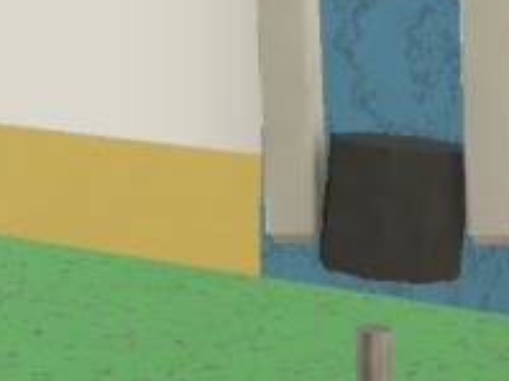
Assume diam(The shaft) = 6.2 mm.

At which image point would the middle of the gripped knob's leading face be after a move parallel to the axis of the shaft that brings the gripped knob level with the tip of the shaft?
[386, 323]
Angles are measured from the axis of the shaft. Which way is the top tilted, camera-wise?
Away from the camera.
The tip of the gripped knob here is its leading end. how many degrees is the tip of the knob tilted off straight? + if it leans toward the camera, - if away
+2°
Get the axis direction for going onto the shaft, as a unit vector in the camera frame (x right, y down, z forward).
[-0.01, 0.99, 0.15]
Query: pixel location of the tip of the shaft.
[373, 328]
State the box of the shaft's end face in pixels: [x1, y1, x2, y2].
[354, 323, 392, 332]
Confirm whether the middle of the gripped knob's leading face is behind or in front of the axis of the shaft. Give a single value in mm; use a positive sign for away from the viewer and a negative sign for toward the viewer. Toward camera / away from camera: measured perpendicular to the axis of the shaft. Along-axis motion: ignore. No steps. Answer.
4
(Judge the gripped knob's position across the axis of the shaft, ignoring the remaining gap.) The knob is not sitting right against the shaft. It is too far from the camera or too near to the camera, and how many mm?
Too far from the camera, by 4 mm.
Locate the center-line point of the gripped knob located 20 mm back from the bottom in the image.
[400, 148]
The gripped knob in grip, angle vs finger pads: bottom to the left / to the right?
Left
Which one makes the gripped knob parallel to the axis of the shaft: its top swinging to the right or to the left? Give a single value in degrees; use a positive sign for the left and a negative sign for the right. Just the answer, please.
5
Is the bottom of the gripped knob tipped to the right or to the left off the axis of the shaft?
Left
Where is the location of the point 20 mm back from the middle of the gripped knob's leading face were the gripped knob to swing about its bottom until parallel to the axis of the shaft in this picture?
[390, 148]
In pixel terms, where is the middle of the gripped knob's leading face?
[387, 269]
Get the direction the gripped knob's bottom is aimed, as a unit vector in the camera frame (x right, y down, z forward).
[-0.10, 0.99, 0.11]
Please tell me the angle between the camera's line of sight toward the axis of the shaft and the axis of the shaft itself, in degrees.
76°
